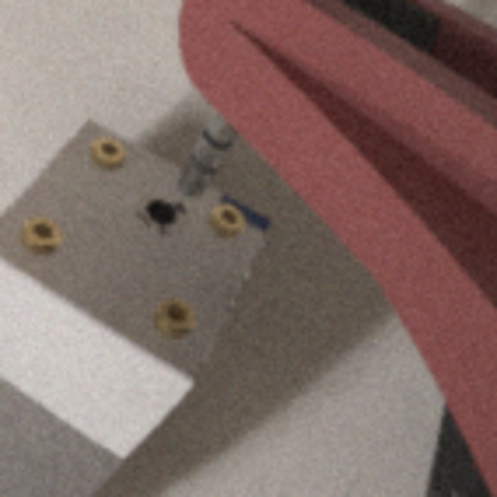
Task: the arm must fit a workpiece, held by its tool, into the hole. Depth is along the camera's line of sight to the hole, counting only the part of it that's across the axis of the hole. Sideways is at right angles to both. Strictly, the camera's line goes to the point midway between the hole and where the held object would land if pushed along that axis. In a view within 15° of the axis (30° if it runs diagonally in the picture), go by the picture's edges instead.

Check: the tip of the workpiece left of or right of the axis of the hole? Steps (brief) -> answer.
Tip at (188, 190), hole at (161, 212)
Gap along the axis ≈ 4.5 mm
Pushed straight in, it lands at (172, 217)
Its miss has a component of 12.0 px right
Scale that way ≈ 8.02 px/mm
Offset = 12.0 / 8.02 = 1.5 mm
Answer: Right

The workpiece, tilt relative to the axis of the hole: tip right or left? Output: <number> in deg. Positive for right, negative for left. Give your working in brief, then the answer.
Tip at (188, 190)
10 mm back along its center line: (226, 122)
If it were straight, that would be at (224, 123)
The difference has a component of 0.8 px right
At about 8.73 px/mm, that's 0.8 / 8.73 = 0.1 mm
Its tail end leans asin(0.1 / 10) = 1° that way, so its tip points left
Answer: -1

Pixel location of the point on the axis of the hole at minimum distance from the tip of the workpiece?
(176, 185)
